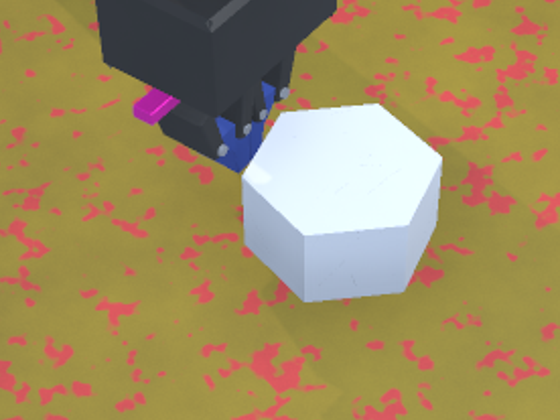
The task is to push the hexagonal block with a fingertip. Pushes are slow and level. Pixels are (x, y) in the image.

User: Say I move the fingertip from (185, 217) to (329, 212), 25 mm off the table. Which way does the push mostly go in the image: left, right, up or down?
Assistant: right

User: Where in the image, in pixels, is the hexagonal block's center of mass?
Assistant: (341, 201)

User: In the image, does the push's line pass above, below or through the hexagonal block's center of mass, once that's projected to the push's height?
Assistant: Below it

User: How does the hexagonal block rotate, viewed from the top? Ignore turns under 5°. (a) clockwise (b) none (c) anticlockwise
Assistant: c
